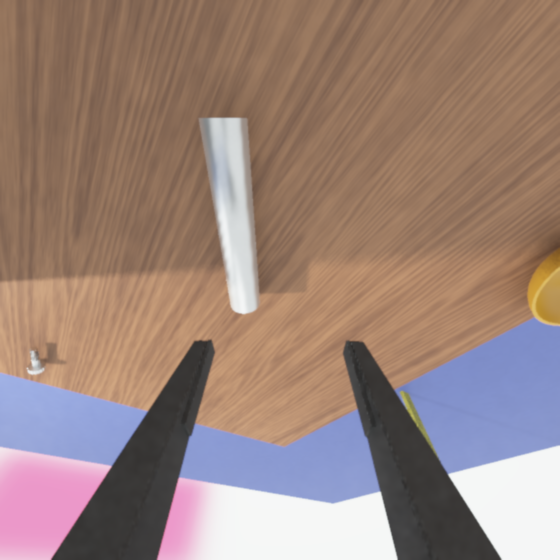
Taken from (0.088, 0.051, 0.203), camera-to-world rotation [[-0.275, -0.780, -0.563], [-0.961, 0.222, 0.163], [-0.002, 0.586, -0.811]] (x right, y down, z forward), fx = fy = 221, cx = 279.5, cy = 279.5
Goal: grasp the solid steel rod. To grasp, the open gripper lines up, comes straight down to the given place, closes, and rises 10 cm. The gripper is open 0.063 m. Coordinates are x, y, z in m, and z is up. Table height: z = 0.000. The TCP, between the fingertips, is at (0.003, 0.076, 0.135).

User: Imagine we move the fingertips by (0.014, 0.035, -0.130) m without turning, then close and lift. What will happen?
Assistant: It's held firmly, and lifts cleanly.
